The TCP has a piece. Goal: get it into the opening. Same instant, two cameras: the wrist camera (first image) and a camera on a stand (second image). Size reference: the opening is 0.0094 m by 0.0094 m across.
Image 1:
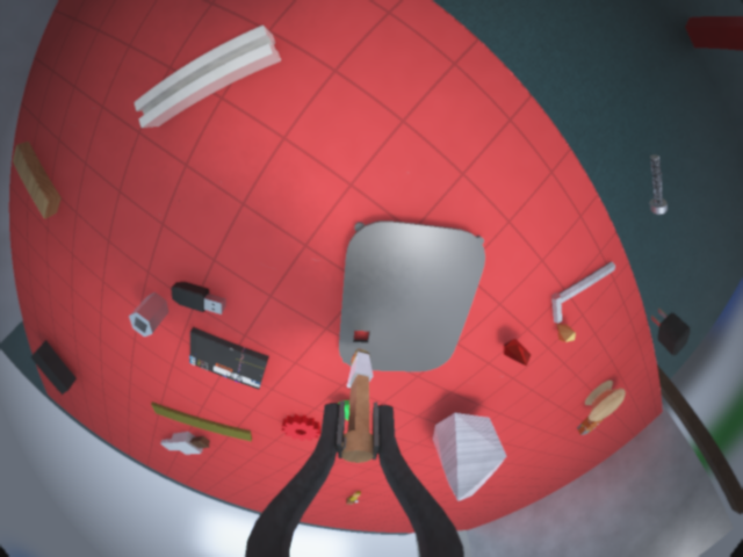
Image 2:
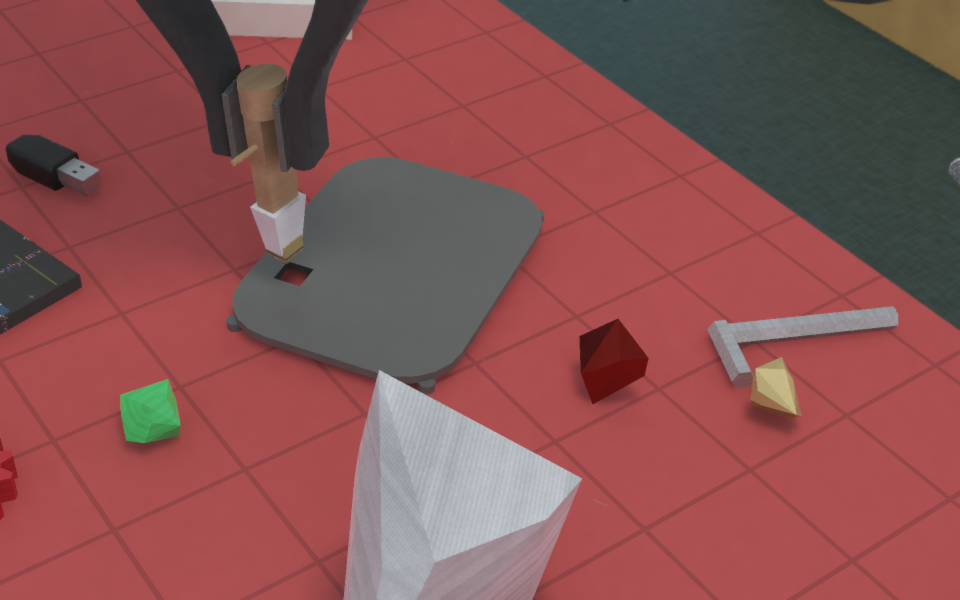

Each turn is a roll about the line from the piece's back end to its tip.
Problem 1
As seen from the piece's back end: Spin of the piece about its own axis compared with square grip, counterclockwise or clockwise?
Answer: Clockwise
